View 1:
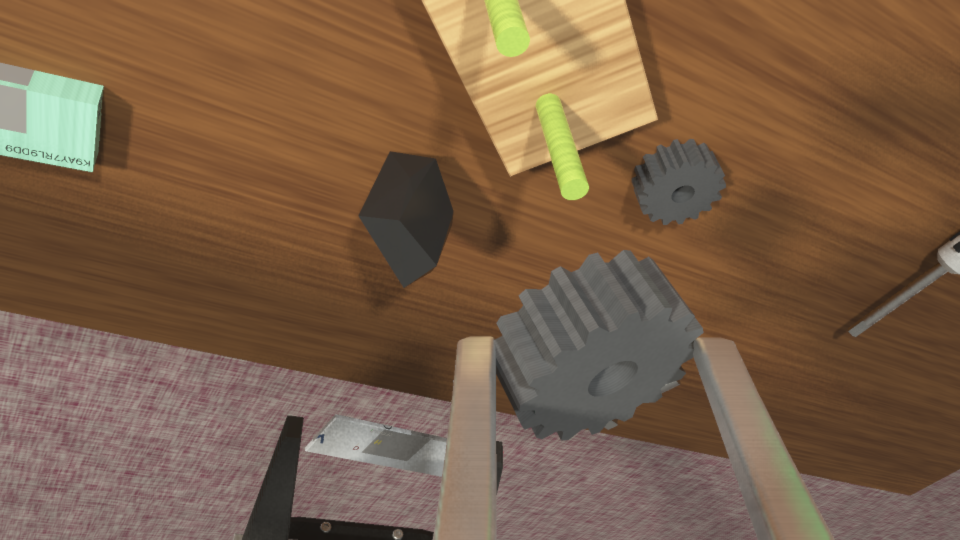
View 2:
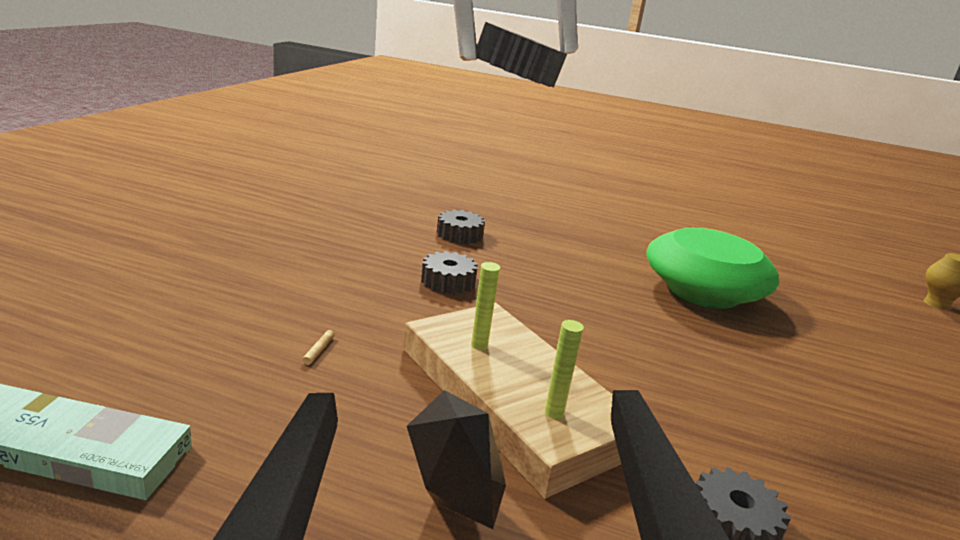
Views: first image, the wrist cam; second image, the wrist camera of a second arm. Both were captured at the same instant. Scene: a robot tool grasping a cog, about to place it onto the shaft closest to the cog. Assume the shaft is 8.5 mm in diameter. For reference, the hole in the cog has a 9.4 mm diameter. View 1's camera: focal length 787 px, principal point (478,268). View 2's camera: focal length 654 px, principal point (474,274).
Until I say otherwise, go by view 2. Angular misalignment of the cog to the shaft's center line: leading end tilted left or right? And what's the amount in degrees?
13° left
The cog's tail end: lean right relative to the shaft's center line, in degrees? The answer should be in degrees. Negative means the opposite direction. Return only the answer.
+13
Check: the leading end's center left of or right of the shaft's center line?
left
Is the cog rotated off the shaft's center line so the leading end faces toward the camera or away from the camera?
toward
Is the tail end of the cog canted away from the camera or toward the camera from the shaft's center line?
away
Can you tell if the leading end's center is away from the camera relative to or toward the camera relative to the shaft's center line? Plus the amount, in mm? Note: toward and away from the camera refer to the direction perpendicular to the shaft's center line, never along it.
2 mm toward
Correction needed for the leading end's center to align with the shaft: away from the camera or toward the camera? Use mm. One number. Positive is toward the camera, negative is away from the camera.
-2
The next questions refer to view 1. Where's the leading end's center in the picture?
(577,320)
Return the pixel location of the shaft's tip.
(513,41)
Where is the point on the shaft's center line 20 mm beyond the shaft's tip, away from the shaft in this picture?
(526,89)
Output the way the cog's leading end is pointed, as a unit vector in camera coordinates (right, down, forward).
[-0.37, -0.69, 0.62]
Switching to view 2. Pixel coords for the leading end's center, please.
(513,71)
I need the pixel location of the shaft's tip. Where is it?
(490,266)
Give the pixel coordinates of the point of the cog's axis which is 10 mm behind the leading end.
(523,46)
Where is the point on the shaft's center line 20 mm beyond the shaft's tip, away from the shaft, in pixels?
(496,225)
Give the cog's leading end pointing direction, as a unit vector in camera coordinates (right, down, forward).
[-0.35, 0.87, 0.35]
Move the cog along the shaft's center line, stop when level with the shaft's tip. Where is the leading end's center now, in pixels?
(486,268)
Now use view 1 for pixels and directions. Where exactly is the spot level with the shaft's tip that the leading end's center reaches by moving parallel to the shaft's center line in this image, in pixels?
(503,49)
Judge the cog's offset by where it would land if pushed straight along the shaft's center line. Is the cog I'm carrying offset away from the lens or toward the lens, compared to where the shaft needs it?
It's offset away from the lens.
